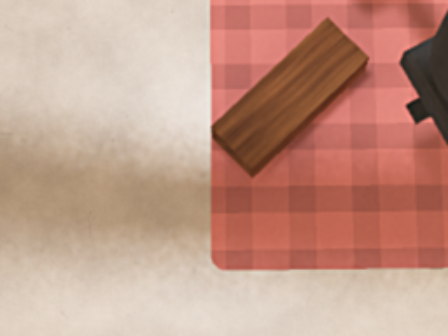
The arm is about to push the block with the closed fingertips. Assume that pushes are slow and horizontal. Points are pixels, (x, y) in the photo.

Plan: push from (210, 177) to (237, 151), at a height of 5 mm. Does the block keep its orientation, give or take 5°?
Yes
